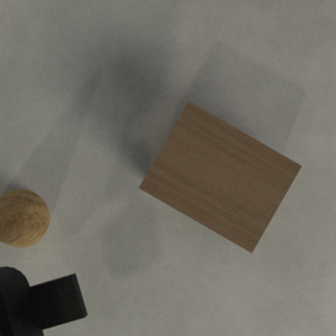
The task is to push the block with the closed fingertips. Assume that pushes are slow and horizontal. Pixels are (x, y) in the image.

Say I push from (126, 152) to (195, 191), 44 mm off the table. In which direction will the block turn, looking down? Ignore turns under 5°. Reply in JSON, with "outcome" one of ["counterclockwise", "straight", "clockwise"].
{"outcome": "counterclockwise"}
